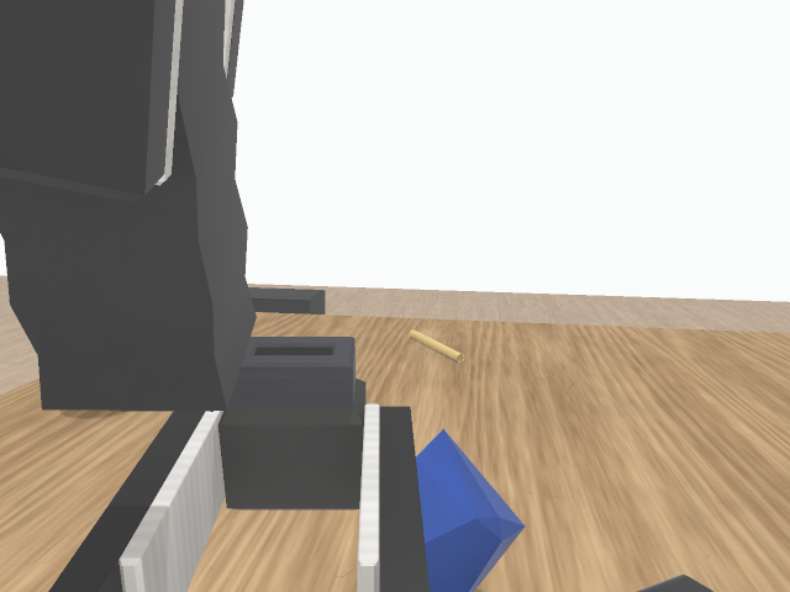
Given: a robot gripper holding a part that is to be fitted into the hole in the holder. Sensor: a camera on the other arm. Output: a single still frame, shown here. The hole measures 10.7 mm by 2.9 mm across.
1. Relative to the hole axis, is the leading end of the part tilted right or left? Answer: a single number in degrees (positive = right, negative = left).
+1
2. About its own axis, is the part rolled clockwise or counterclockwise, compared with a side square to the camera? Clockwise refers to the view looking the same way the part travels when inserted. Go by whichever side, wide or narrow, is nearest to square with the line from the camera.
clockwise
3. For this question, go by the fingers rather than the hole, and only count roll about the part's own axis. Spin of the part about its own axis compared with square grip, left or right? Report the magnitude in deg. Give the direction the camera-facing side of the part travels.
0 degrees
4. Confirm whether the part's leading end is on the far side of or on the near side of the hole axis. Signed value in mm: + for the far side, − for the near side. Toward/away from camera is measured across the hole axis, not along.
-22.4
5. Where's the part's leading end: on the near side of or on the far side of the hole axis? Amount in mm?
near side, 22.4 mm
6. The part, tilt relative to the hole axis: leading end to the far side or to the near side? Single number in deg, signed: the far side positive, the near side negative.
+7
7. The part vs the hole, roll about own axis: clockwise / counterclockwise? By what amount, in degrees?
0 degrees
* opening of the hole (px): [293, 349]
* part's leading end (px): [169, 406]
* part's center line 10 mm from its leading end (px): [153, 320]
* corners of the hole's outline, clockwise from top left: [256, 344], [332, 344], [331, 353], [253, 353]
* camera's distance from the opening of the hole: 9.3 cm
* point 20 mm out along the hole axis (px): [285, 207]
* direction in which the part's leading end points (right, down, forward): [-0.01, 0.87, 0.48]
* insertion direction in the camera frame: [0.00, 0.93, 0.37]
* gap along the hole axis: 6.0 mm
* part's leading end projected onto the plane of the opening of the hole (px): [176, 456]
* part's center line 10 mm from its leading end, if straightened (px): [157, 314]
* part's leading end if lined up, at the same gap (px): [291, 309]
